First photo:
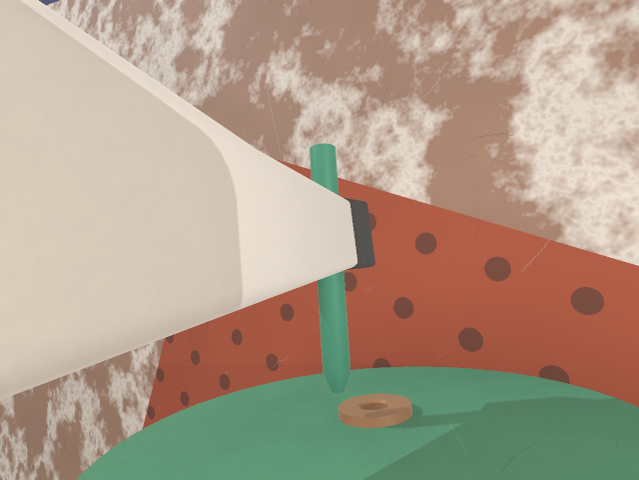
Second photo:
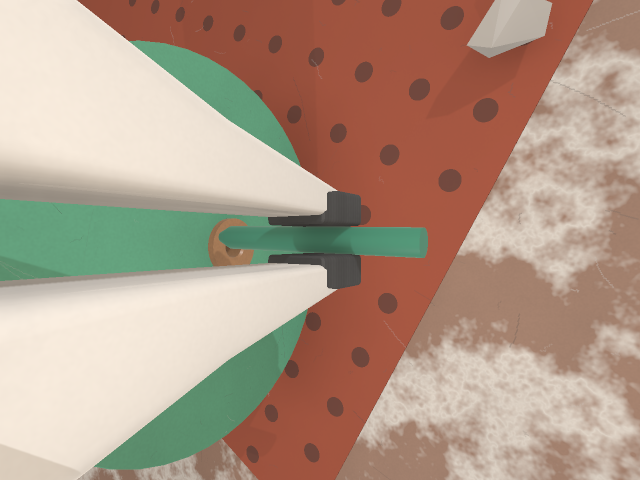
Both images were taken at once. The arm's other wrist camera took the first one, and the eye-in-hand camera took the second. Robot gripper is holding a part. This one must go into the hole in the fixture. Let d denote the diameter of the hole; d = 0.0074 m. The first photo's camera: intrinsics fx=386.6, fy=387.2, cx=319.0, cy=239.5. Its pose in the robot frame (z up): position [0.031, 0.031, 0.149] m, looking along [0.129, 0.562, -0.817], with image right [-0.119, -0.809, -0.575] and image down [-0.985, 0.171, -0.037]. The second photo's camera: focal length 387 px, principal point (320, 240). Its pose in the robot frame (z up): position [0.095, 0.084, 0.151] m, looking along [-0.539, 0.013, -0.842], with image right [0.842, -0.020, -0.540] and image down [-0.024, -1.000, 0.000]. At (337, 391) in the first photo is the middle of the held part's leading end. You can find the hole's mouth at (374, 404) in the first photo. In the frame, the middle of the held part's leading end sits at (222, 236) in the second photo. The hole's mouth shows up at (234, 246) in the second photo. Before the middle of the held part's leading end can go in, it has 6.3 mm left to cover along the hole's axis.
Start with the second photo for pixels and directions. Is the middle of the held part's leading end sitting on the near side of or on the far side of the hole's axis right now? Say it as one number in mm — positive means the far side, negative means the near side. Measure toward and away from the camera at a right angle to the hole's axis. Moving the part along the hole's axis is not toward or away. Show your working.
The second photo: leading end at (222, 236), hole at (234, 246)
The first photo: leading end at (337, 391), hole at (374, 404)
Let g be the gap along the axis, d the offset away from the second photo's camera, and s the offset downward in the second photo
s ≈ -3.1 mm
In the second photo it looks -3.7 mm out along the axis: 0.71 g + 0.71 d + 0.01 s = -3.7
In the first photo it looks 3.6 mm out along the axis: 0.96 g + 0.25 d - 0.14 s = 3.6
Solving: g = 6.3 mm, d = -11.4 mm
Final answer: -11.4

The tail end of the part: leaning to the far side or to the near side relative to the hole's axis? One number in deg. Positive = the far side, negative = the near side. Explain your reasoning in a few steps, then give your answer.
Leading end at (222, 236)
50 mm back along its center line: (375, 241)
If it were straight, that would be at (372, 236)
The difference has a component of 3.0 px to the far side
At about 1.78 px/mm, that's 3.0 / 1.78 = 1.7 mm
Its tail end leans asin(1.7 / 50) = 2° that way, so its leading end points to the near side
Final answer: 2

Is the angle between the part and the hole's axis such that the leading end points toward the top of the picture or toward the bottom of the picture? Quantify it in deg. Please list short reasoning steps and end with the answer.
Leading end at (222, 236)
50 mm back along its center line: (375, 241)
If it were straight, that would be at (372, 236)
The difference has a component of 5.2 px toward the bottom of the picture
At about 4.21 px/mm, that's 5.2 / 4.21 = 1.2 mm
Its tail end leans asin(1.2 / 50) = 1° that way, so its leading end points toward the top of the picture
Final answer: 1° up

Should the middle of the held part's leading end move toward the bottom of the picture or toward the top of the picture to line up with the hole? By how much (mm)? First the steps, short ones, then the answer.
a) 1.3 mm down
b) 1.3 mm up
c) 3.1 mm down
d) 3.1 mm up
Leading end at (222, 236), hole at (234, 246)
Gap along the axis ≈ 6.3 mm
Pushed straight in, it lands at (208, 237)
Its miss has a component of 9.4 px toward the top of the picture
Scale that way ≈ 3.06 px/mm
Offset = 9.4 / 3.06 = 3.1 mm
Final answer: c
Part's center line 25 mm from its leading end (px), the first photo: (331, 287)
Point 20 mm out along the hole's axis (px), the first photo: (365, 327)
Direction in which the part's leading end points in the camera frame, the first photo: [0.06, 0.99, -0.13]
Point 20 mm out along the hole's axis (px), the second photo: (281, 247)
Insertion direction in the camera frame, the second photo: [-0.84, 0.00, 0.54]
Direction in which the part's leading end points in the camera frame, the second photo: [-0.86, -0.02, 0.51]
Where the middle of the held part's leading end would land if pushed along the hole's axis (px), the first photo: (340, 418)

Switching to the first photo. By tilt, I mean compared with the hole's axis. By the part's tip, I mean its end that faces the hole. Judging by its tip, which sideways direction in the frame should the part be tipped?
Right

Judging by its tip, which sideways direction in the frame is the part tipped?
Left

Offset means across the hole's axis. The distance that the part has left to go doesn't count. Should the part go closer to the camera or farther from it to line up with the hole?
Farther

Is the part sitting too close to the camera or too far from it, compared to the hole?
Too close
